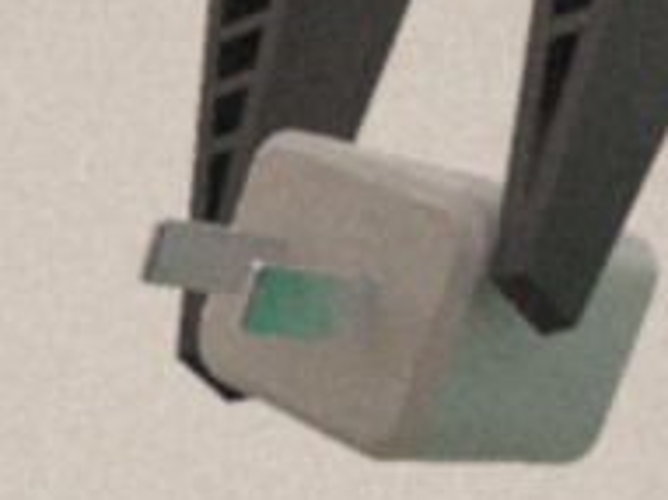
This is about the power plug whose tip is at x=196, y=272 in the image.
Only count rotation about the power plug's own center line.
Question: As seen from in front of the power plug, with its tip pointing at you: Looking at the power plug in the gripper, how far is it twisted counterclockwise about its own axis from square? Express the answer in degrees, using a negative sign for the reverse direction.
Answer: -31.5
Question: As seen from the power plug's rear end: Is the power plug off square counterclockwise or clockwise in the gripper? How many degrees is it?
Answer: counterclockwise, 31.5°
